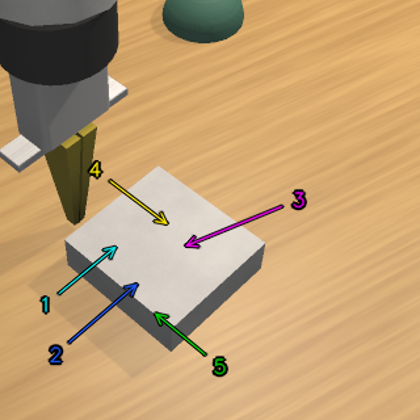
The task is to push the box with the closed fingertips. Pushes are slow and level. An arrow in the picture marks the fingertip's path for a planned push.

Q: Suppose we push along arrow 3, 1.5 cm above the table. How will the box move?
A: It slides along with almost no turn.

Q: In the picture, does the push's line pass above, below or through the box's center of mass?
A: Through it

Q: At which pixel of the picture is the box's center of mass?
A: (164, 254)

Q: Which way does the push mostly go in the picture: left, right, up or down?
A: left

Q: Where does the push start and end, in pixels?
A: From (281, 206) to (186, 245)
